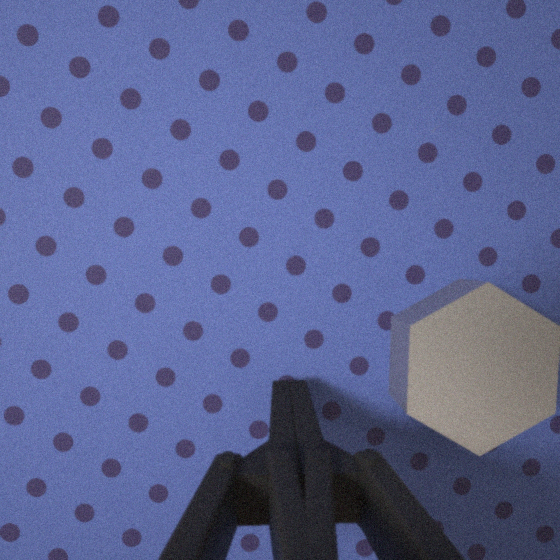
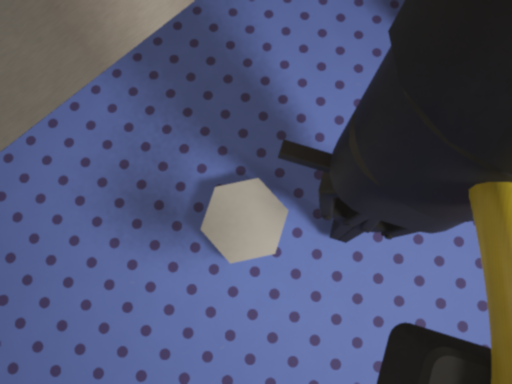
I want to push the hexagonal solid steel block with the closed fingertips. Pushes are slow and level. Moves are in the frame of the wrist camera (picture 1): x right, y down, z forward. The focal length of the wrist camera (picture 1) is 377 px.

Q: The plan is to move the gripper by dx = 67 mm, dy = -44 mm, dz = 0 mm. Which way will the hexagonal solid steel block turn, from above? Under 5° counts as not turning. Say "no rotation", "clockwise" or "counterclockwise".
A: clockwise

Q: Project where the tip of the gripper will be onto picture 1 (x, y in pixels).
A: (456, 290)

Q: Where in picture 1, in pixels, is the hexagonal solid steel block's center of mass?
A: (468, 362)

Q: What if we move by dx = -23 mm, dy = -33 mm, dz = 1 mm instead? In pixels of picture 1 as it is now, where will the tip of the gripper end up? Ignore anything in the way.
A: (230, 316)

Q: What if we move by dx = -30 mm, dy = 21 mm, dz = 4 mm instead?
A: (216, 448)

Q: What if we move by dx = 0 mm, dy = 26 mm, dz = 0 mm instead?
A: (288, 464)
